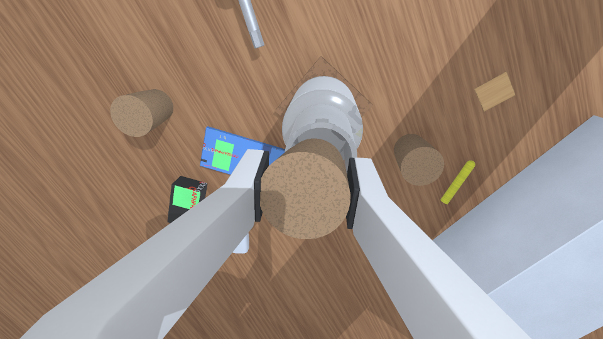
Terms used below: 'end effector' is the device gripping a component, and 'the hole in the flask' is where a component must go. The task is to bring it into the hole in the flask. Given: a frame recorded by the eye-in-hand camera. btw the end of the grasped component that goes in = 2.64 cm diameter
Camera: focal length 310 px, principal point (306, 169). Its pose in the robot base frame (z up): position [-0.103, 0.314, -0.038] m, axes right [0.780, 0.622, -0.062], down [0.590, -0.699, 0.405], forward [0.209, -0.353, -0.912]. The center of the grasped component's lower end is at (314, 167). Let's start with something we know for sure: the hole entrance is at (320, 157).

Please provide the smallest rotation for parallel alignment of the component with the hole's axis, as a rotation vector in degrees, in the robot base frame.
[4, 8, 0]
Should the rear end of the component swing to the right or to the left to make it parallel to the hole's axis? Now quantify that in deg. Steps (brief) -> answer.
Leading end at (314, 167)
30 mm back along its center line: (305, 192)
If it were straight, that would be at (310, 204)
The difference has a component of 6.4 px to the left
At about 3.15 px/mm, that's 6.4 / 3.15 = 2.0 mm
Its rear end leans asin(2.0 / 30) = 4° that way, so its leading end points to the right
So: right, 4 degrees
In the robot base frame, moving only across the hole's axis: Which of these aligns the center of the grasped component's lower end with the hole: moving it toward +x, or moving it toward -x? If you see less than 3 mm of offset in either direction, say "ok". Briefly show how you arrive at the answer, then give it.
Move to the right ≈ 2.2 mm, along [0.82, 0.58, 0.00]
Move away from the viewer ≈ -0.5 mm, along [0.58, -0.82, 0.00]
x: 2.2 × 0.82 + -0.5 × 0.58 = 1.5 mm
So: ok
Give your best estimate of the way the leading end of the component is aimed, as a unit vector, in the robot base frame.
[0.14, -0.07, -0.99]
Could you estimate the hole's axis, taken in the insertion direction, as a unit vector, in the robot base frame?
[0.00, 0.00, -1.00]
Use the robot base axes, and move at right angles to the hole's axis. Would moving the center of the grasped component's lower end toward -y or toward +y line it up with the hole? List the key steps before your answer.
Move to the right ≈ 2.2 mm, along [0.82, 0.58, 0.00]
Move away from the viewer ≈ -0.5 mm, along [0.58, -0.82, 0.00]
y: 2.2 × 0.58 + -0.5 × -0.82 = 1.7 mm
So: +y
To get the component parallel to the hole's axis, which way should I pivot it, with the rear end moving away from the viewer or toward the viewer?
away
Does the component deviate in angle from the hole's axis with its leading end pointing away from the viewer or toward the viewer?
away
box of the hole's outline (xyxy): [289, 127, 351, 185]
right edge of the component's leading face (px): (343, 170)
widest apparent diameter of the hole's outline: 62 px
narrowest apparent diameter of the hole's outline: 57 px
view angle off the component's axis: 16 degrees
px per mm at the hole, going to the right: 2.3
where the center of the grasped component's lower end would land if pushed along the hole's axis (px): (315, 158)
